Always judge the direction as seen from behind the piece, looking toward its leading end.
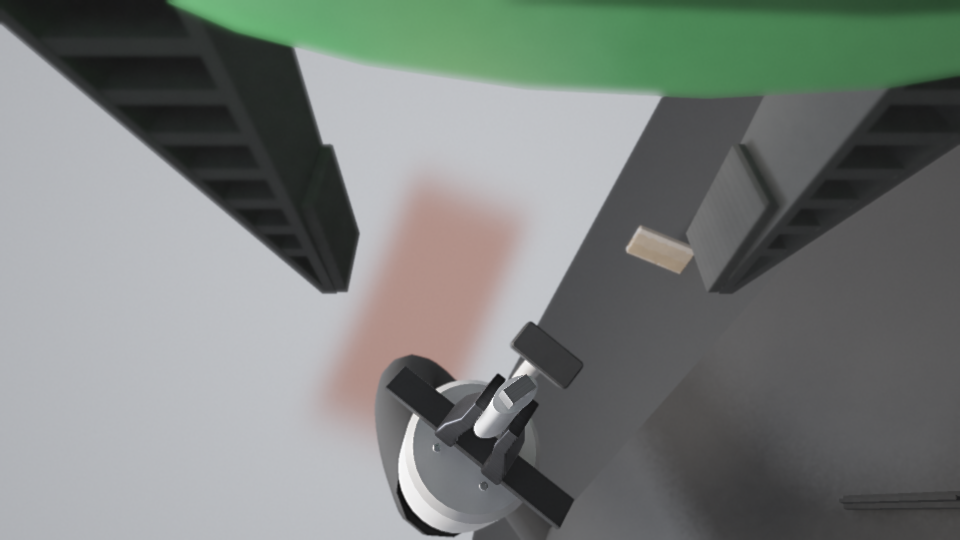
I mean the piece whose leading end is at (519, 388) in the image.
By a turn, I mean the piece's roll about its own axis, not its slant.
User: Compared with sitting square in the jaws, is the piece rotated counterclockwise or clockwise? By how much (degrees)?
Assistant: counterclockwise, 17 degrees
